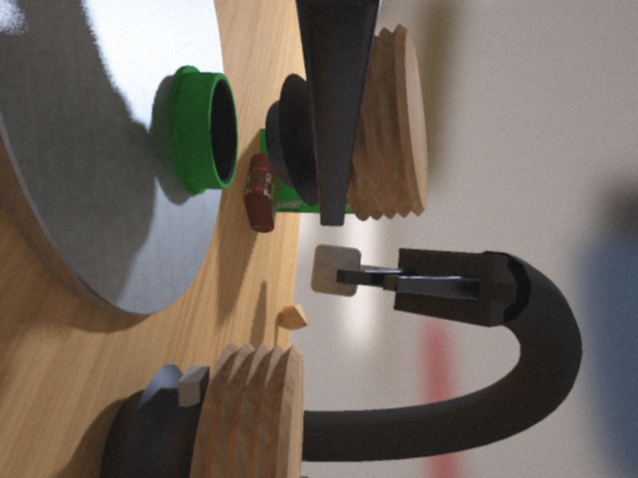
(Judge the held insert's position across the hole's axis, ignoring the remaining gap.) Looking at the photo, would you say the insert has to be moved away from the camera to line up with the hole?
No

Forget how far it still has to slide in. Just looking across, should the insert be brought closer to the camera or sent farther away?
closer

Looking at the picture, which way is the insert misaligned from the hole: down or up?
Down

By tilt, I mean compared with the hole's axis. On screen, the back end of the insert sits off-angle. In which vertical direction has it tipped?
Up

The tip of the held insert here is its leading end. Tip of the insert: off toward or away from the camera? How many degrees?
Away, 16°

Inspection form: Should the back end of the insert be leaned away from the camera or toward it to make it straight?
The back end should be leaned 16° away from the camera.
